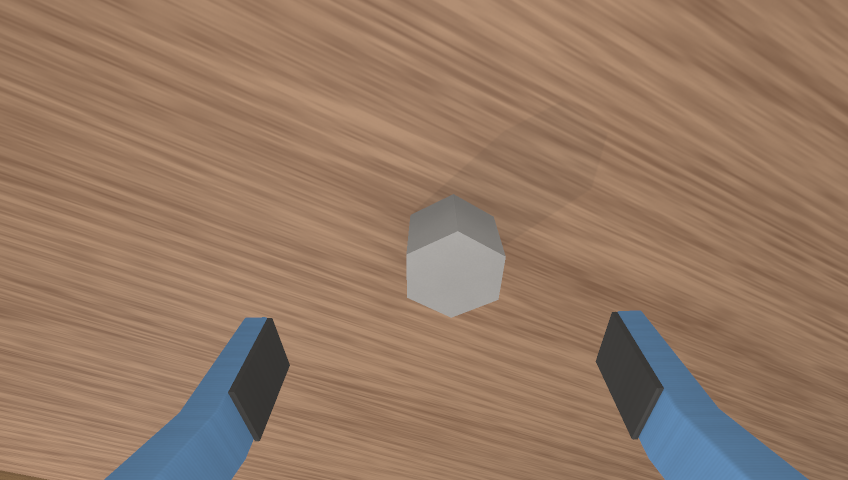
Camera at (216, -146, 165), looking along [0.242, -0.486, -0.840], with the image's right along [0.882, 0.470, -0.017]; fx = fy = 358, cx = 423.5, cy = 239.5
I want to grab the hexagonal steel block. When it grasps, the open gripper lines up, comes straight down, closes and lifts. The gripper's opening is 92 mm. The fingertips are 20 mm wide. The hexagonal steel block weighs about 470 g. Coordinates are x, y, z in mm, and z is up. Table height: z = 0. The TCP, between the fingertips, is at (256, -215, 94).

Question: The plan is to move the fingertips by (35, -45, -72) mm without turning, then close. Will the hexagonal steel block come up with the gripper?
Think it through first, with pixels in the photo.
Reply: Open fingertips: (367, 309) and (537, 306)
Their height above the table: 22 mm
Way in: clear.
The fingers overlap it by 14 mm from their tips.
They meet a corner or a slope.
That's too steep for friction to hold.
Answer: No
